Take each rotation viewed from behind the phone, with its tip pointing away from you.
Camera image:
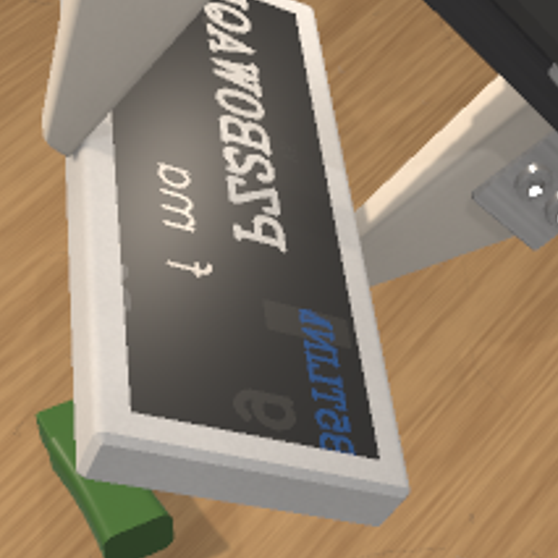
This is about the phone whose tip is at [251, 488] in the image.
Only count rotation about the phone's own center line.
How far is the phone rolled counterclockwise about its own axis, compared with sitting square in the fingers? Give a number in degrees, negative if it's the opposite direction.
-19.2
